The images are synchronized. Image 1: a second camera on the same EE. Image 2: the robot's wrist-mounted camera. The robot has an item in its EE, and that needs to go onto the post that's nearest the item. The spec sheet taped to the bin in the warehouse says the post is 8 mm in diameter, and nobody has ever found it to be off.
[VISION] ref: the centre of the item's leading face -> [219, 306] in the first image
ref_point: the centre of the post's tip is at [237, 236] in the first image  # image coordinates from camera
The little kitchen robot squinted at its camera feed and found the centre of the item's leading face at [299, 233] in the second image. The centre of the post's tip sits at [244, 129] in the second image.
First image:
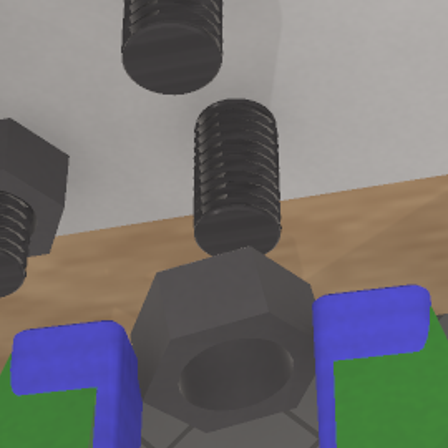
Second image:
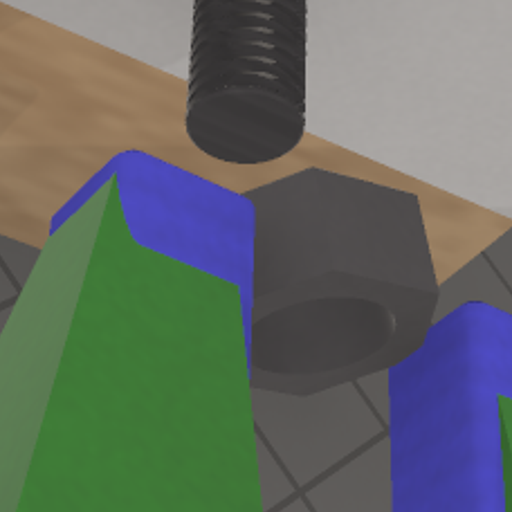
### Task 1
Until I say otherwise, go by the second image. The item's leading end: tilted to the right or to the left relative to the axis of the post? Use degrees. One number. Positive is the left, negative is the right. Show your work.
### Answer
Leading end at [299, 233]
10 mm back along its center line: [327, 388]
If it were straight, that would be at [296, 381]
The difference has a component of 31.8 px to the right
At about 18.24 px/mm, that's 31.8 / 18.24 = 1.7 mm
Its tail end leans asin(1.7 / 10) = 10° that way, so its leading end points to the left
Answer: +10

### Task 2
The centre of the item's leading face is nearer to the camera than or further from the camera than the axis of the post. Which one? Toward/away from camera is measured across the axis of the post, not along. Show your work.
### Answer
The second image: leading end at [299, 233], post at [244, 129]
The first image: leading end at [219, 306], post at [237, 236]
Let g be the gap along the axis, d the offset away from the second image's camera, and s the offset to the right in the second image
s ≈ 3.6 mm
In the second image it looks 5.9 mm out along the axis: 0.77 g + 0.64 d - 0.01 s = 5.9
In the first image it looks -1.5 mm across the axis (right is positive): 0.69 d + 0.72 s = -1.5
Solving: g = 12.6 mm, d = -5.9 mm
Answer: Nearer

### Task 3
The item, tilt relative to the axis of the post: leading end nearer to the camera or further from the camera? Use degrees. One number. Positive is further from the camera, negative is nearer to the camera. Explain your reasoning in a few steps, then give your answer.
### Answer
If it were straight, the item would be seen about 54° from end-on
It's seen about 60° from end-on
Its tail end leans 60 - 54 = 6° further from the camera, so its leading end points nearer to the camera
Answer: -6
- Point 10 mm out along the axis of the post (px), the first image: [238, 329]
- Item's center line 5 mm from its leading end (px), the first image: [231, 356]
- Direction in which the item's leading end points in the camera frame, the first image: [-0.19, -0.70, 0.69]
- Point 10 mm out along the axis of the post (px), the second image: [238, 255]
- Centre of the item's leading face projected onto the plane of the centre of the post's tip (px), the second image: [302, 71]
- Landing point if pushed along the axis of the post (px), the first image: [219, 187]

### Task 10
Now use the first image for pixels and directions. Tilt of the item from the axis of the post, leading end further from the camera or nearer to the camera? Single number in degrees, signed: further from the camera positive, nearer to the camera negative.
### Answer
+3

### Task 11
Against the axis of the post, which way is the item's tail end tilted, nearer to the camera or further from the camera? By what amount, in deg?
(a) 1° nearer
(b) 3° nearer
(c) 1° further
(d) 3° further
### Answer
b
